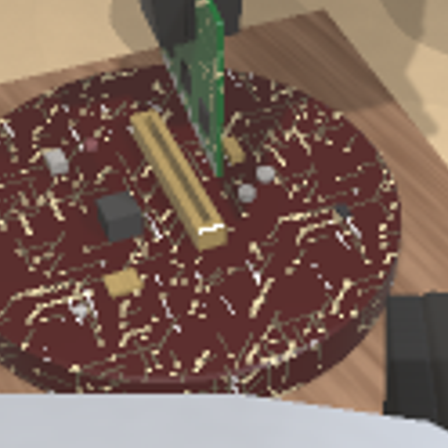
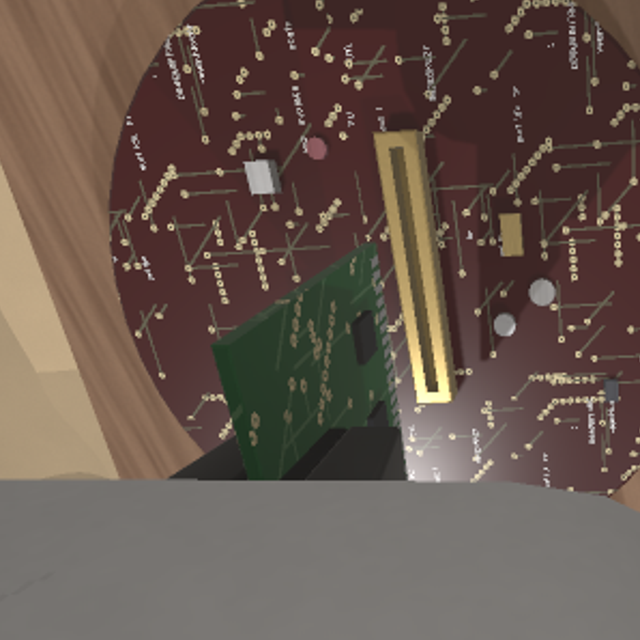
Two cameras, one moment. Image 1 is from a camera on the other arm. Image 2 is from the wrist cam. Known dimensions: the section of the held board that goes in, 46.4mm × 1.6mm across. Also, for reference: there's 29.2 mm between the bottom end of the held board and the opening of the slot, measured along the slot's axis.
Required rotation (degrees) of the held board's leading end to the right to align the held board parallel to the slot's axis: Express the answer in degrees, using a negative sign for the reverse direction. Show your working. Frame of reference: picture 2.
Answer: Leading end at (391, 385)
10 mm back along its center line: (375, 410)
If it were straight, that would be at (375, 404)
The difference has a component of 0.7 px to the left
At about 6.45 px/mm, that's 0.7 / 6.45 = 0.1 mm
Its rear end leans asin(0.1 / 10) = 1° that way, so its leading end points to the right
Answer: -1
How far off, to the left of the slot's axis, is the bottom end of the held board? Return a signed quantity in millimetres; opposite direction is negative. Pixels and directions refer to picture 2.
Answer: -0.8
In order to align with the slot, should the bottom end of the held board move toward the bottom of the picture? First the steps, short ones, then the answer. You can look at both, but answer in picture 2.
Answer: Leading end at (391, 385), slot at (415, 278)
Gap along the axis ≈ 29.2 mm
Pushed straight in, it lands at (425, 346)
Its miss has a component of 67.6 px toward the bottom of the picture
Scale that way ≈ 4.95 px/mm
Offset = 67.6 / 4.95 = 13.7 mm
Answer: no
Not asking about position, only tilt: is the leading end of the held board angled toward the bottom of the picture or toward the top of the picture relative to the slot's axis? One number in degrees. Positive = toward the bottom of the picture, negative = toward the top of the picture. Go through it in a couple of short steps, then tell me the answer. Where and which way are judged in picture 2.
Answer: Leading end at (391, 385)
10 mm back along its center line: (375, 410)
If it were straight, that would be at (375, 404)
The difference has a component of 6.3 px toward the bottom of the picture
At about 6.23 px/mm, that's 6.3 / 6.23 = 1.0 mm
Its rear end leans asin(1.0 / 10) = 6° that way, so its leading end points toward the top of the picture
Answer: -6
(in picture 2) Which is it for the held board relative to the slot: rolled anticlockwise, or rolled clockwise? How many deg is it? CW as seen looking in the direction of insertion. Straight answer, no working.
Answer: 4° clockwise
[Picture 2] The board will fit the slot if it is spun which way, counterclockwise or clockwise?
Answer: counterclockwise
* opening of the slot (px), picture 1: (175, 167)
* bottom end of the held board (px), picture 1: (190, 113)
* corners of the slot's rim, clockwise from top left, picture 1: (141, 117), (150, 115), (212, 220), (203, 223)
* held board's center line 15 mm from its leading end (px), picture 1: (189, 68)
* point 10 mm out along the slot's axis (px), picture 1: (174, 139)
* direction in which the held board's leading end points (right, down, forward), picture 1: [-0.09, 0.56, 0.83]
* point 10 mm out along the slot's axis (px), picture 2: (404, 285)
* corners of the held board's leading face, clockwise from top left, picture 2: (366, 244), (376, 244), (411, 500), (402, 500)
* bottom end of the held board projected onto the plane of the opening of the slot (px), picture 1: (193, 198)
